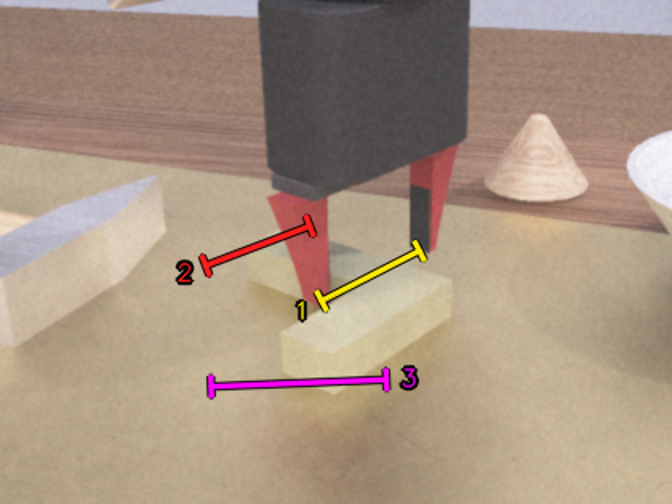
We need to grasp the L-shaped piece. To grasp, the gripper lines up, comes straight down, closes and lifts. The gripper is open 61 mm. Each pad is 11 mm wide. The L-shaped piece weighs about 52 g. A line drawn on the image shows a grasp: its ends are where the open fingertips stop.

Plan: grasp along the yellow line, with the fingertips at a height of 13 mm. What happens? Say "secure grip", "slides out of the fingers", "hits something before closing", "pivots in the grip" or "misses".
secure grip
